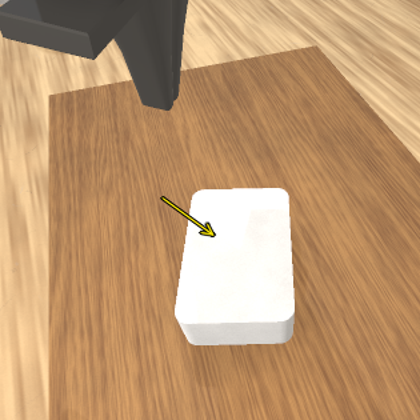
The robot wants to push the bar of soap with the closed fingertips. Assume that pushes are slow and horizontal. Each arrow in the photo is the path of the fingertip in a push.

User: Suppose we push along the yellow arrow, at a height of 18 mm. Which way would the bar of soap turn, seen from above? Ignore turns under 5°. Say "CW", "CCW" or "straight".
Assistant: CW
